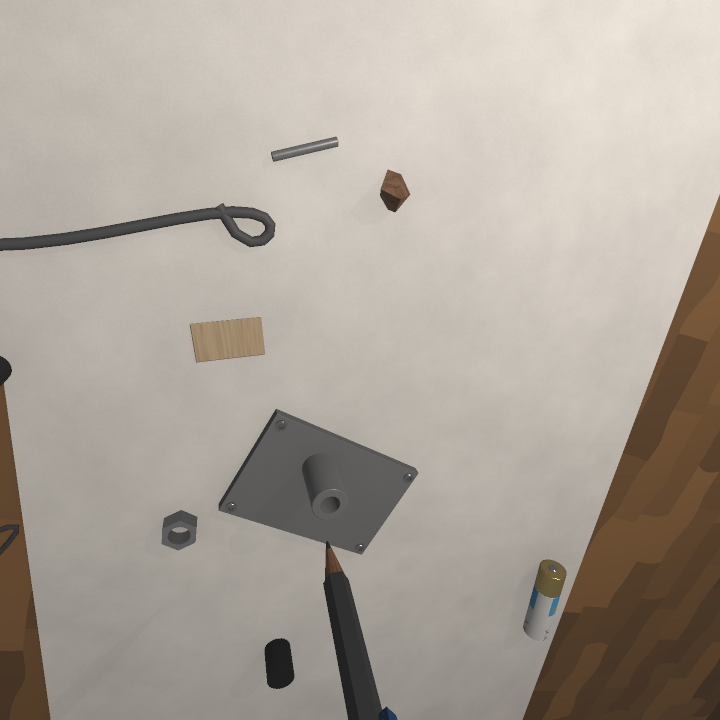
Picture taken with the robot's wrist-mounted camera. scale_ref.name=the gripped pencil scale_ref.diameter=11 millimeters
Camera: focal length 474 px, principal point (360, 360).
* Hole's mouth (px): (330, 505)
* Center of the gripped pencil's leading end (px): (327, 542)
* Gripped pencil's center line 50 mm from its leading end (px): (346, 627)
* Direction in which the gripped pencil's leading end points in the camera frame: [-0.21, -0.28, 0.94]
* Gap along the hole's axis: 3.60 cm
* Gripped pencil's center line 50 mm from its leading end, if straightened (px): (353, 635)
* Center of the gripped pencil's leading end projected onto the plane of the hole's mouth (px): (314, 494)

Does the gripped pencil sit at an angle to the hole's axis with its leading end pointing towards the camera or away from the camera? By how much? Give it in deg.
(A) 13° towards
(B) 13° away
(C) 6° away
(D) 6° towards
C

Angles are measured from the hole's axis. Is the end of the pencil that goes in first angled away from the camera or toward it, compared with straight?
away

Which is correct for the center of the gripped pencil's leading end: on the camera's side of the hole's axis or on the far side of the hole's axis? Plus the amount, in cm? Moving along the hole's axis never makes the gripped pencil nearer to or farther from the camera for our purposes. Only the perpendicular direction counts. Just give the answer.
Camera's side, 1.02 cm

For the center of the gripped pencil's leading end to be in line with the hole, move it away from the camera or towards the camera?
Away
